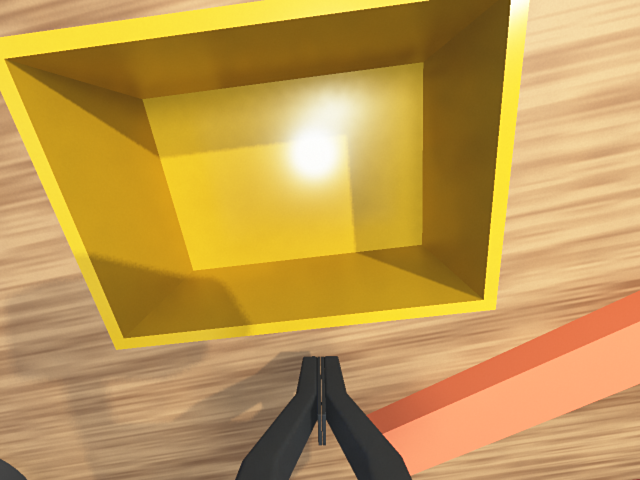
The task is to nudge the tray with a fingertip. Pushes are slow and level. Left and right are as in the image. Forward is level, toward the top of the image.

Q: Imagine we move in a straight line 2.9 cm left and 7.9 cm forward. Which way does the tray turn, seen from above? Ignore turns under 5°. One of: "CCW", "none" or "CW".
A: CW
